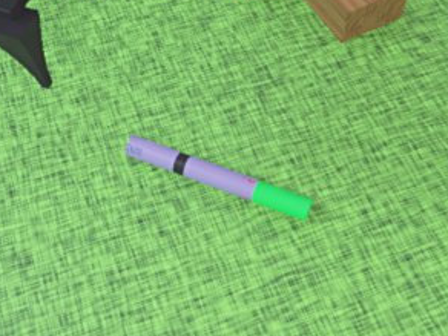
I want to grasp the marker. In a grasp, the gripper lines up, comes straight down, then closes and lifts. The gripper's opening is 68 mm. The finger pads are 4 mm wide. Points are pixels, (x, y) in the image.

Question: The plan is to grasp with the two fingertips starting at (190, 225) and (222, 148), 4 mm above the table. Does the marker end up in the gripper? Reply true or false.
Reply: true
